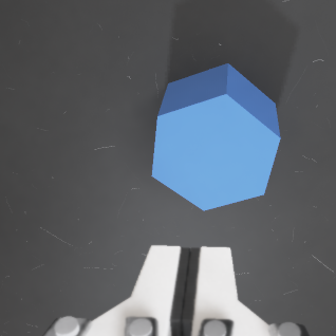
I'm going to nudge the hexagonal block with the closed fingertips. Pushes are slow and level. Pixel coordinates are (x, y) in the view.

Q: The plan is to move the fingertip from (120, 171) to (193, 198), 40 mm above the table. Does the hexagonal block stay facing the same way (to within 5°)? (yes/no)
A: no
